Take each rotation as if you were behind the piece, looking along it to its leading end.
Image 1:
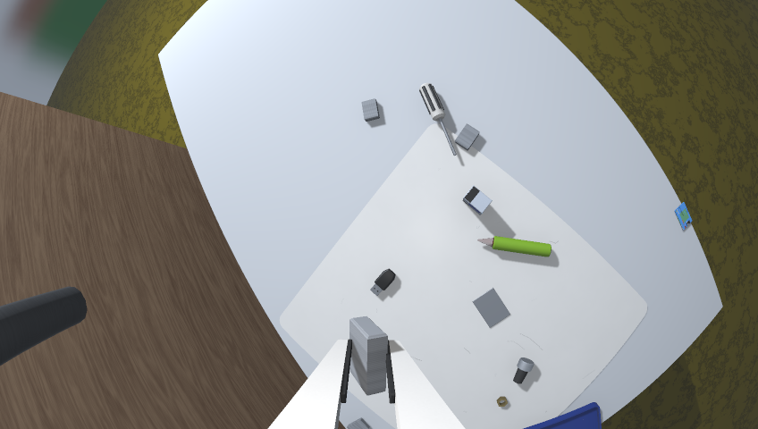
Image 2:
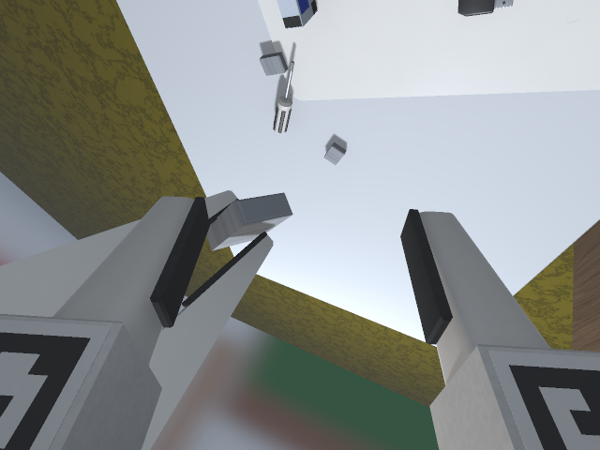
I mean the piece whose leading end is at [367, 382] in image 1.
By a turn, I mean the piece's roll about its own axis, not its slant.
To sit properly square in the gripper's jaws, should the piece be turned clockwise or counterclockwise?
clockwise
